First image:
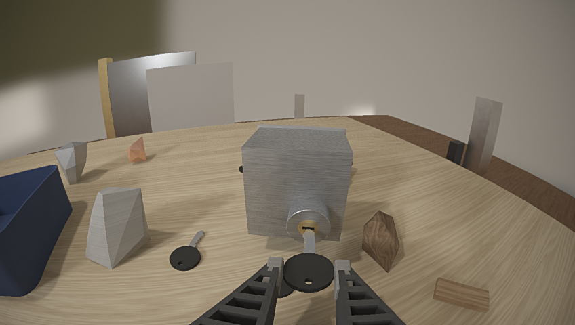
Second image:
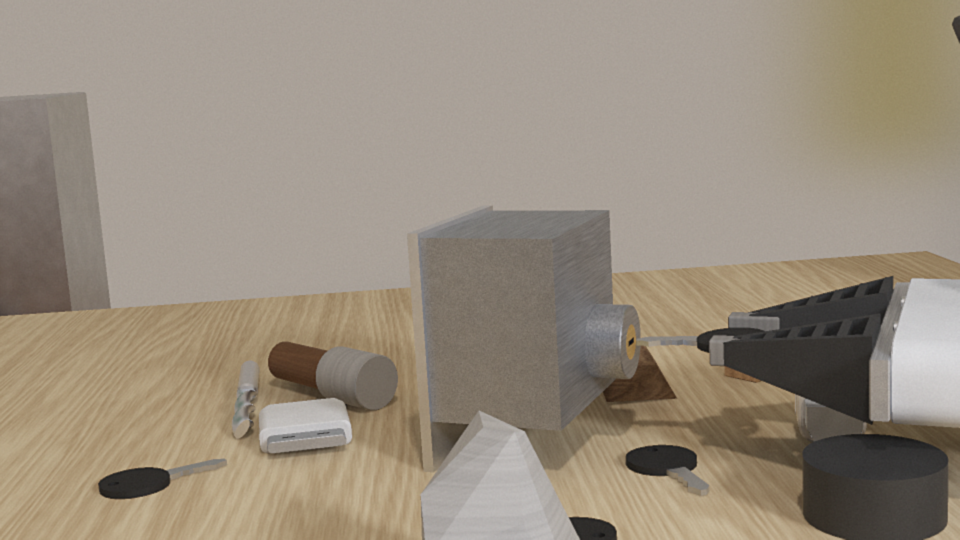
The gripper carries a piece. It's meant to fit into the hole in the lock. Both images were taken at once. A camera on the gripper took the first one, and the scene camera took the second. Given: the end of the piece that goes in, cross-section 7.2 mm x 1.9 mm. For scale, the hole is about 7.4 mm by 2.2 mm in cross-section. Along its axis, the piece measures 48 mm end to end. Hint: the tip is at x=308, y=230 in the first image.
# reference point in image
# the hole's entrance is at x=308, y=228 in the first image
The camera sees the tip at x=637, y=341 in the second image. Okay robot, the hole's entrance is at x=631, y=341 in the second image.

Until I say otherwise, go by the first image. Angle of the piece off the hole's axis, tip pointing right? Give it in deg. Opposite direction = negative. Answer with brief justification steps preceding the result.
Tip at x=308, y=230
30 mm back along its center line: x=308, y=264
If it were straight, that would be at x=305, y=265
The difference has a component of 2.8 px right
At about 1.94 px/mm, that's 2.8 / 1.94 = 1.4 mm
Its tail end leans asin(1.4 / 30) = 3° that way, so its tip points left
Answer: -3
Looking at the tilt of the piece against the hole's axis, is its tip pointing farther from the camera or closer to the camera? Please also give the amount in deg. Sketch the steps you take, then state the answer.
If it were straight, the piece would be seen about 39° from end-on
It's seen about 37° from end-on
Its tail end leans 39 - 37 = 2° closer to the camera, so its tip points farther from the camera
Answer: farther, 2°
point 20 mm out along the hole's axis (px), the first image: x=306, y=249
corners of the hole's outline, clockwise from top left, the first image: x=302, y=226, x=314, y=227, x=314, y=229, x=302, y=229
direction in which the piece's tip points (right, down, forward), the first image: [0.07, -0.34, 0.94]
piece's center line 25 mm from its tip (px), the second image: x=703, y=340
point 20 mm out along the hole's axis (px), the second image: x=683, y=344
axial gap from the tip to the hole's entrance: 2.4 mm
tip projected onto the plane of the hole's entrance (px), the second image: x=631, y=341
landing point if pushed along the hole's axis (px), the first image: x=308, y=228
